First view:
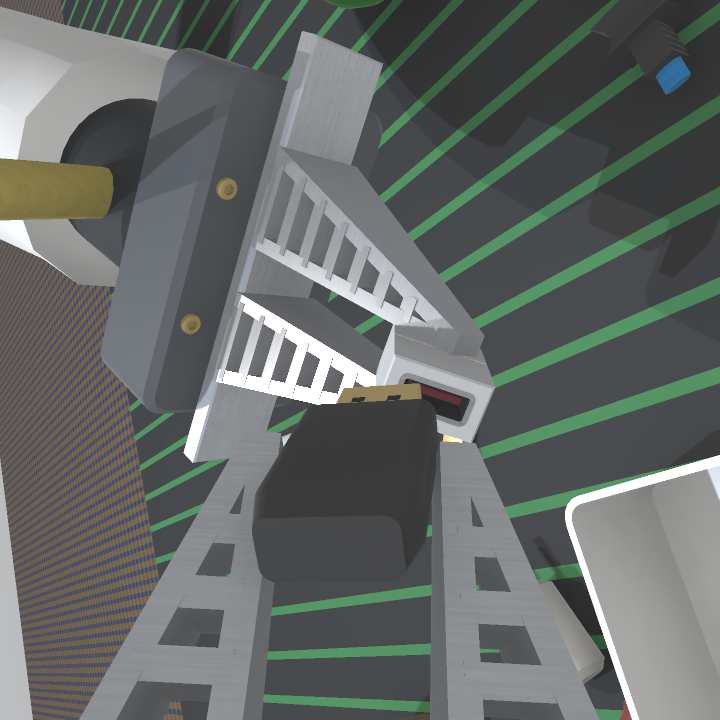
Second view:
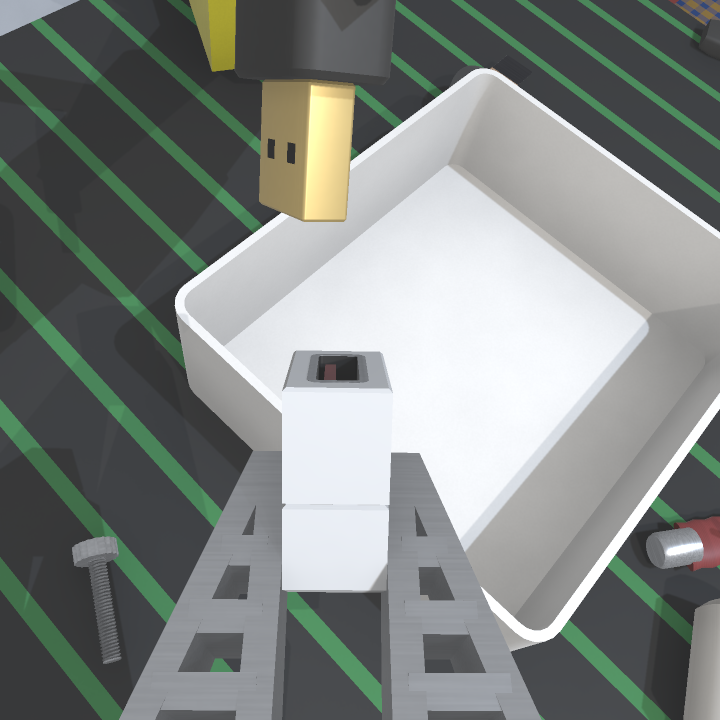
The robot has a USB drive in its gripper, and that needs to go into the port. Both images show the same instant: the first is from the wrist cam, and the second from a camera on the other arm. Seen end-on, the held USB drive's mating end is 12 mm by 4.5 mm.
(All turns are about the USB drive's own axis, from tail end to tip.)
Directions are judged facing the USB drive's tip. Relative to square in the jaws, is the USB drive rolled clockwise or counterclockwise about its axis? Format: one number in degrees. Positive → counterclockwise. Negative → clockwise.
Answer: -10
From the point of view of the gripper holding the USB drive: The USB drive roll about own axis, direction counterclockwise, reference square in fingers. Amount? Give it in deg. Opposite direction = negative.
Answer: 10
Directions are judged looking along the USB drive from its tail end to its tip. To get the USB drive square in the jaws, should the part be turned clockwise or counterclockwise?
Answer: Clockwise
